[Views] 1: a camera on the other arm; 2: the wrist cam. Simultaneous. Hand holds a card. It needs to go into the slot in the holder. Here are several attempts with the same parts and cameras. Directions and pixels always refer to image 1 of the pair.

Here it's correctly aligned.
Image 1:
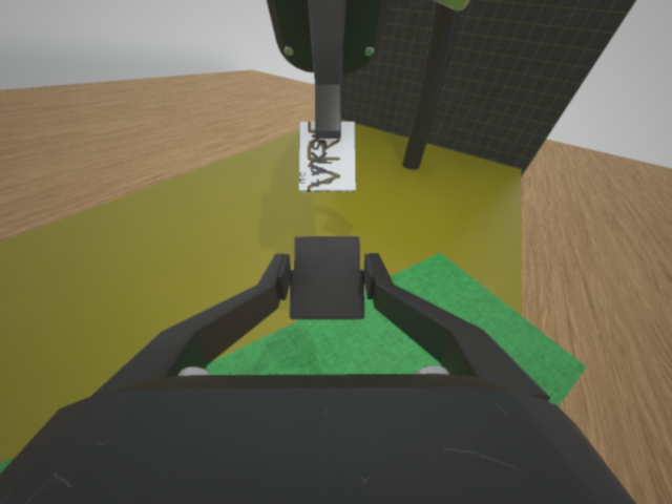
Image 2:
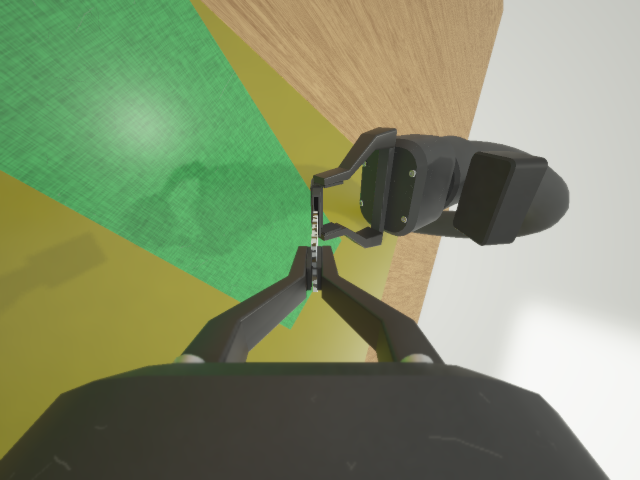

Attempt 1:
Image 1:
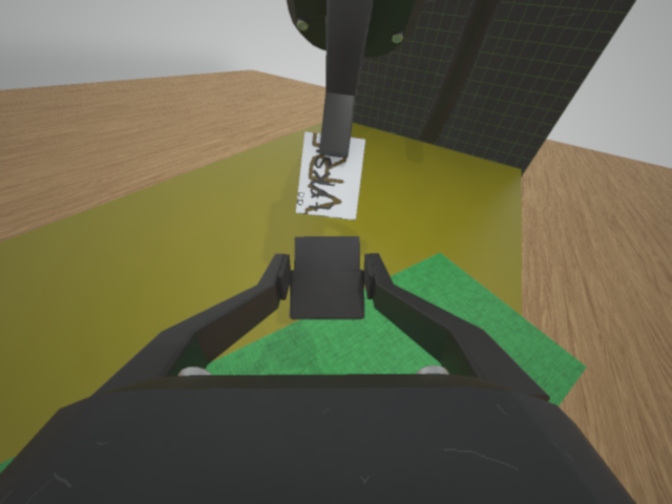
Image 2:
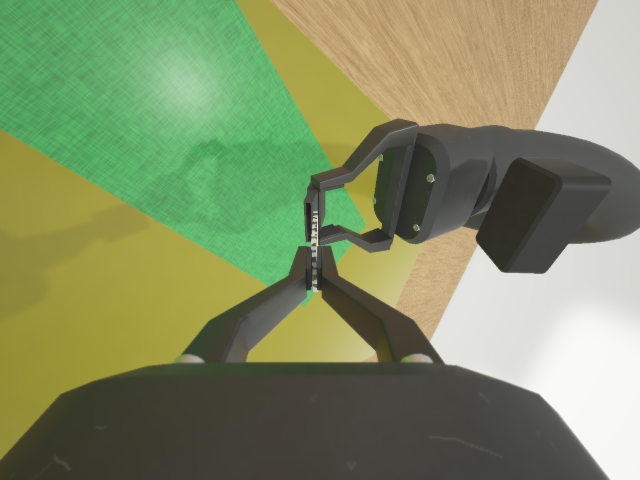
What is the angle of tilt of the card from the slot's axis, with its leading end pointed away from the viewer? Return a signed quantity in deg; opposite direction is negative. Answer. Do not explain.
10
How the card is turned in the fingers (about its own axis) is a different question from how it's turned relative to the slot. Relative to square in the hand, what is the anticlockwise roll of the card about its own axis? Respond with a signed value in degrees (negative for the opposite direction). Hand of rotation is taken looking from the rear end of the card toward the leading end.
0
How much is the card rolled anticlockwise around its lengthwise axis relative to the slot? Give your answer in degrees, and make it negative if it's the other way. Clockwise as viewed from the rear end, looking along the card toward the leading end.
1
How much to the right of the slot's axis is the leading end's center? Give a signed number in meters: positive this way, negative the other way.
-0.0007
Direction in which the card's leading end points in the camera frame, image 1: [-0.12, 0.99, 0.04]

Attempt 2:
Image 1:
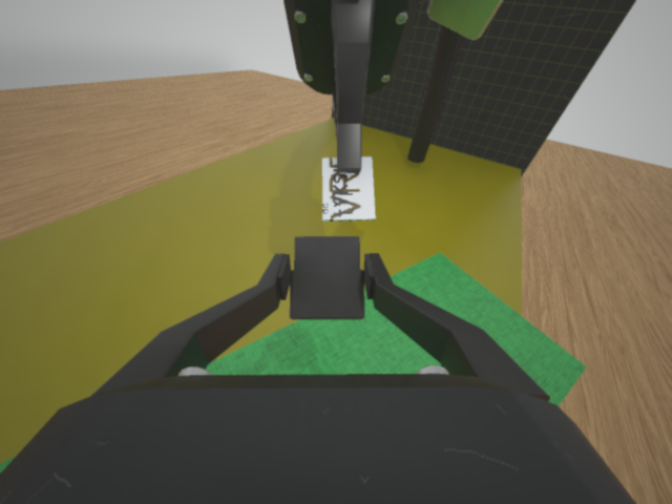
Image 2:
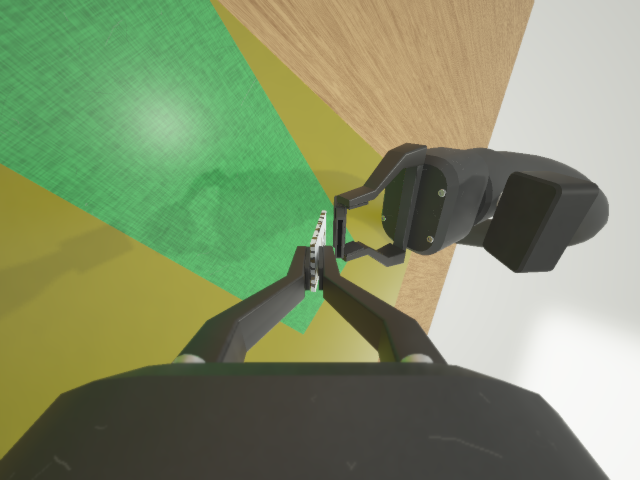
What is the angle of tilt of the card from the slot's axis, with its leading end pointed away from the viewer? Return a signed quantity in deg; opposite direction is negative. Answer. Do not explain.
-5
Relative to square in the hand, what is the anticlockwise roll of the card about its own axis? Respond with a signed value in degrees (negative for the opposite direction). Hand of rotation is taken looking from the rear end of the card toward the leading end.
-1
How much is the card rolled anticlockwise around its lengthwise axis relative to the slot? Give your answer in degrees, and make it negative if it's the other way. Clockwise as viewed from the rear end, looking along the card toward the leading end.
-1
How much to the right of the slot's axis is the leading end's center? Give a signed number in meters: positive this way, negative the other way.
0.0096
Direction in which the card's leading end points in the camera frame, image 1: [0.02, 0.98, -0.22]

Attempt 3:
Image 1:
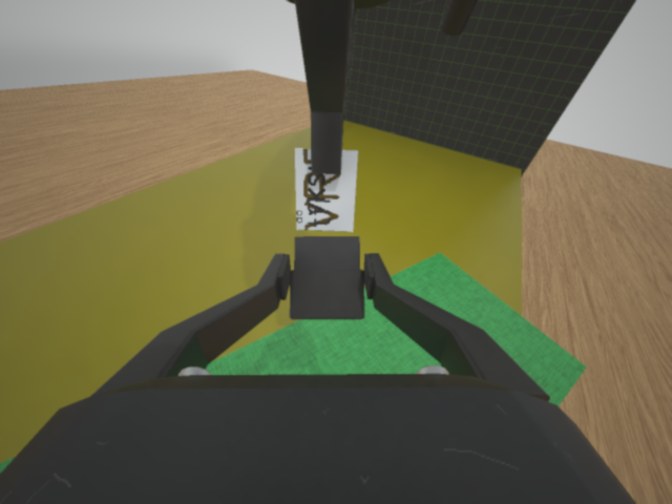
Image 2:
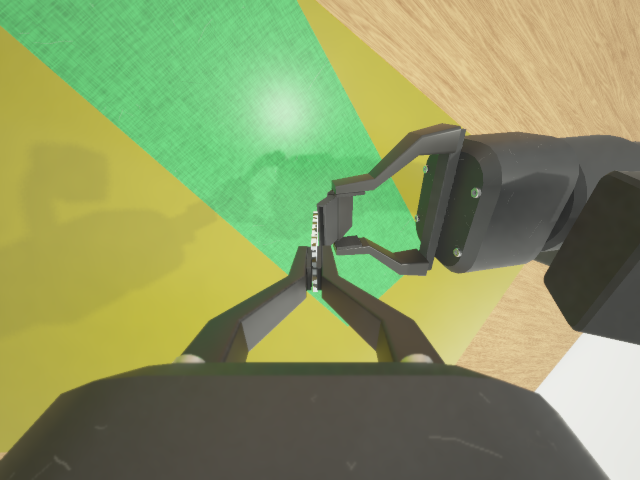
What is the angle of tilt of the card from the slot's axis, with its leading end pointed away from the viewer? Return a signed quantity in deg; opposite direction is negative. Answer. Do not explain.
29
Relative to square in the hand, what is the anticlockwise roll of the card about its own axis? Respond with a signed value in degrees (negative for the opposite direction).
0
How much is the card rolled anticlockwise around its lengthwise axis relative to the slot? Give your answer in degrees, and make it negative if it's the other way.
-2
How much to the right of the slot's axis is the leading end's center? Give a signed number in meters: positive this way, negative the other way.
-0.0011
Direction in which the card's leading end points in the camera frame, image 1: [-0.04, 0.93, 0.36]

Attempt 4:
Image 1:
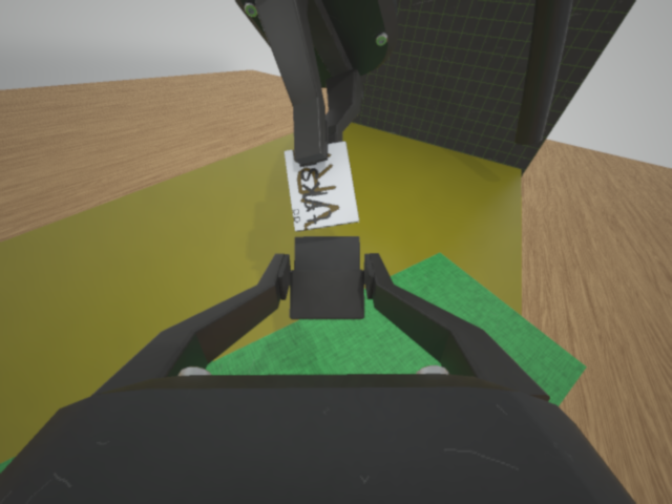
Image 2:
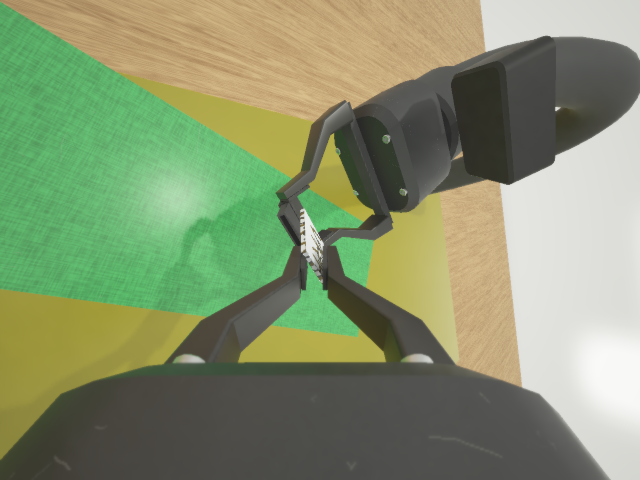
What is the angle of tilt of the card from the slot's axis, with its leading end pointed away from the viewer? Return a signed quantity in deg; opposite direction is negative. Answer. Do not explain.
1
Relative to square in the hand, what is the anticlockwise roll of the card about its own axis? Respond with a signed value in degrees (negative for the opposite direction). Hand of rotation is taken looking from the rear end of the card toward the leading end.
23
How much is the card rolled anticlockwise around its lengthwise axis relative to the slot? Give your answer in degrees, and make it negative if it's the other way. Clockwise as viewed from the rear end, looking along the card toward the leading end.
-2
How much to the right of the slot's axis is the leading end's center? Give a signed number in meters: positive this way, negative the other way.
-0.0001
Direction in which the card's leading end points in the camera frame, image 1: [0.15, 0.98, -0.12]

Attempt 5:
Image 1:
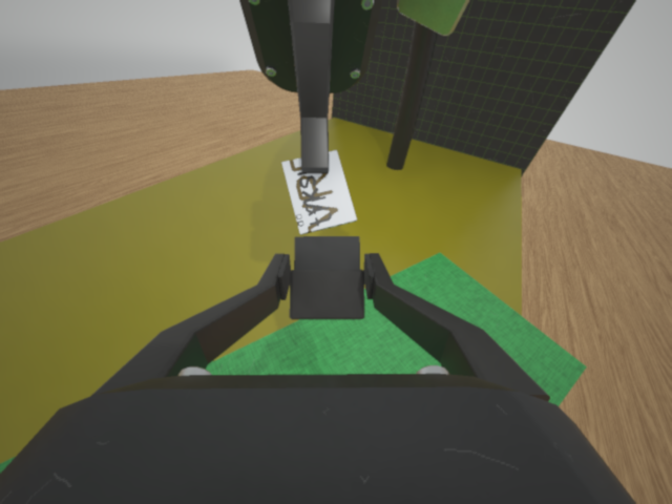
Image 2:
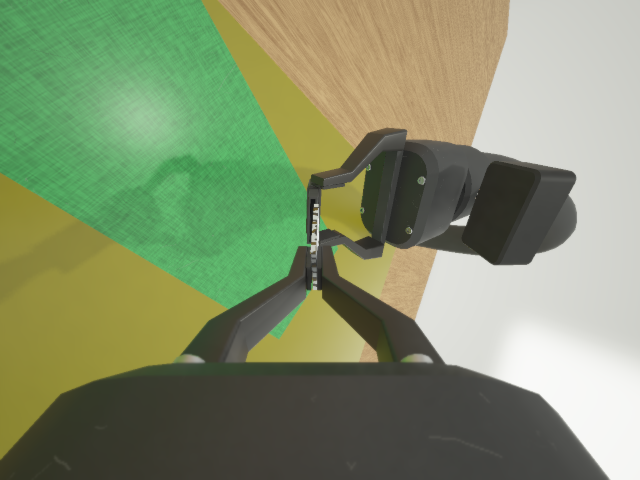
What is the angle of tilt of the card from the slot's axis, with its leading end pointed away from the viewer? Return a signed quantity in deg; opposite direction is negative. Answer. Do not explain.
0
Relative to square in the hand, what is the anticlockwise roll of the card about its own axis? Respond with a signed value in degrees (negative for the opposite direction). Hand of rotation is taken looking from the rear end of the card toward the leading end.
0
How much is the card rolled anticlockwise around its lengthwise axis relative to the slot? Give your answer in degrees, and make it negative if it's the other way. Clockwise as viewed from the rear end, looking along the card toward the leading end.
3
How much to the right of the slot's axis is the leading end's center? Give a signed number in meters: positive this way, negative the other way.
0.0006
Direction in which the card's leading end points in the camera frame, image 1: [0.26, 0.96, -0.12]
